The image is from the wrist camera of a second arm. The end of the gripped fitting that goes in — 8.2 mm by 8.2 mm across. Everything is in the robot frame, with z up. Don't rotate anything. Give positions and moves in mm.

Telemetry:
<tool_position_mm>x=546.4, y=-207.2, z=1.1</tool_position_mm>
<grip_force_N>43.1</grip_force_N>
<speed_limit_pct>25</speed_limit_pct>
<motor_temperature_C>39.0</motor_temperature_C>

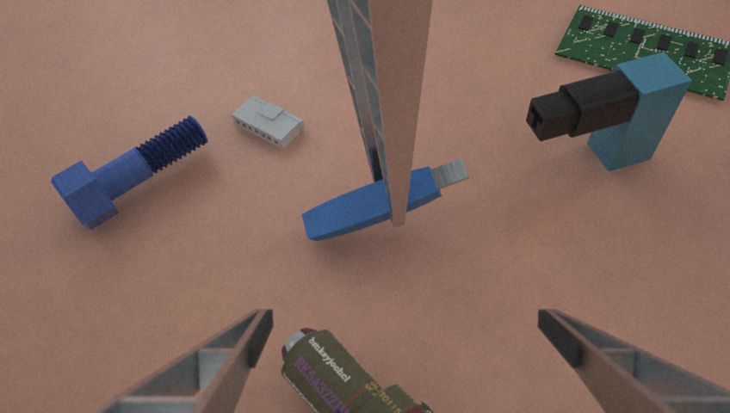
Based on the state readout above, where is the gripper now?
x=546.4, y=-207.2, z=1.1
